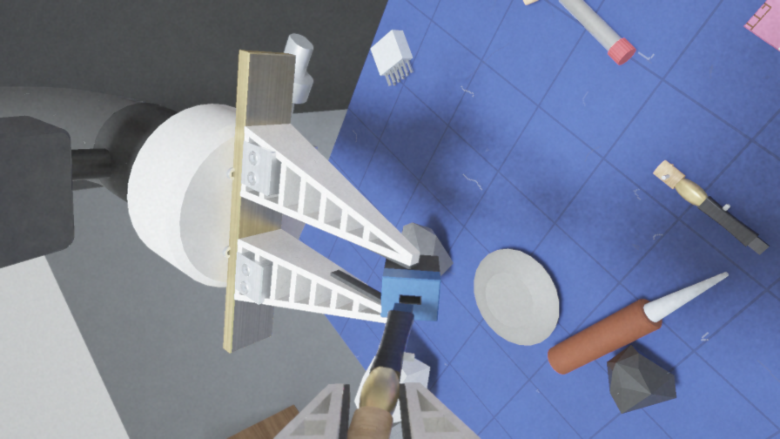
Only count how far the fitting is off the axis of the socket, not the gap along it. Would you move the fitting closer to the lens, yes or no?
Yes

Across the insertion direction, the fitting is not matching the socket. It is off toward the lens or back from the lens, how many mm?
Back from the lens, 1 mm.

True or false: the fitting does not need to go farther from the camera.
True

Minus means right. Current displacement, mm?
2 mm

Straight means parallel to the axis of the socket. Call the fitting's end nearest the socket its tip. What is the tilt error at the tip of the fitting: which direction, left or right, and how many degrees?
Right, 6°

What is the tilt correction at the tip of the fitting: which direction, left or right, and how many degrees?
Left, 6°

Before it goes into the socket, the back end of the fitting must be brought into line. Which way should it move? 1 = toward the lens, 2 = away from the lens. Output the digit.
1
